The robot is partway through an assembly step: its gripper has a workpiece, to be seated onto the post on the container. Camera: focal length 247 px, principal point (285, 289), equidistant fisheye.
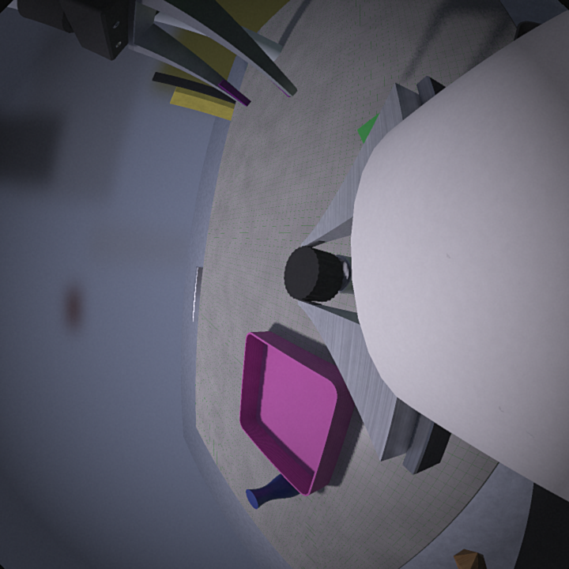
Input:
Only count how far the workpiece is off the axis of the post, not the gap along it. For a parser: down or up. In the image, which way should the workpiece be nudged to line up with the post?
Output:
up

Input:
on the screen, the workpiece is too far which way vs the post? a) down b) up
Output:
a

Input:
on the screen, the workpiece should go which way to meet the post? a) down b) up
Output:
b

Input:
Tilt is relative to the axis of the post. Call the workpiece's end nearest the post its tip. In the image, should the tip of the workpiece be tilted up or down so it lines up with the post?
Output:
up

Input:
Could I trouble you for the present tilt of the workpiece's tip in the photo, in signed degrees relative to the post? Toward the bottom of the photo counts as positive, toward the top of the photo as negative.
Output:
+3°

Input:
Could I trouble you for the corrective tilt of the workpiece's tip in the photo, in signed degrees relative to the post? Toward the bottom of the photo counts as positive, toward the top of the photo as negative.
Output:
-3°
